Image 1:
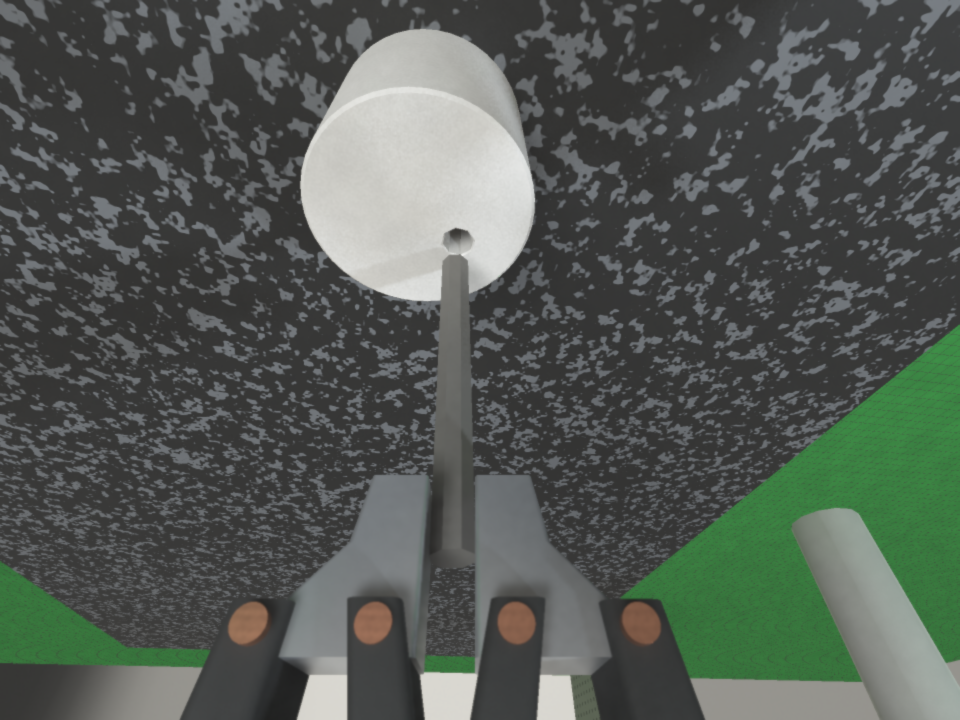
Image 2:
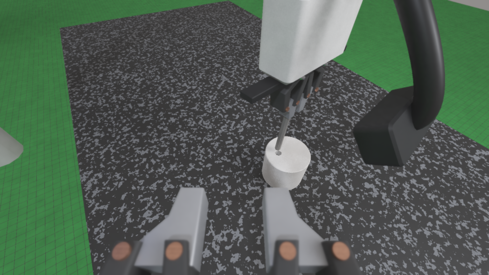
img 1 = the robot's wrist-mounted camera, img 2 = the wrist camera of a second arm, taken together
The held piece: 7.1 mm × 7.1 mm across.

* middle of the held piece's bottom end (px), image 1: (455, 265)
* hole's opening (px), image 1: (458, 242)
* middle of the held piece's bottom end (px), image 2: (277, 148)

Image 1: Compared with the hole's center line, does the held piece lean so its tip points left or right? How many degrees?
left, 1 deg

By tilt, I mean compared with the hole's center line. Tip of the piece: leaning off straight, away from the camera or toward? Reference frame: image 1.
Away

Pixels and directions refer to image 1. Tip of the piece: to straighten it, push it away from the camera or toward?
Toward
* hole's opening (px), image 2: (278, 152)
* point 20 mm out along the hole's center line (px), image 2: (280, 143)
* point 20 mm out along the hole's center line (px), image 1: (456, 287)
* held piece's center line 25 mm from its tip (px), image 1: (454, 323)
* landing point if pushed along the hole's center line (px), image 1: (455, 252)

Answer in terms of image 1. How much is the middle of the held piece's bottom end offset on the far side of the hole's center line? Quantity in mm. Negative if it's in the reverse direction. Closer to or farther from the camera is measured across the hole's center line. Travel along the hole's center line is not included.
3
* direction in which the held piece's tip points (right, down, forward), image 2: [-0.05, 0.62, 0.78]
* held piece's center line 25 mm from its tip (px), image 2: (281, 136)
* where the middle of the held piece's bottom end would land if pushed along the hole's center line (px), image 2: (276, 151)
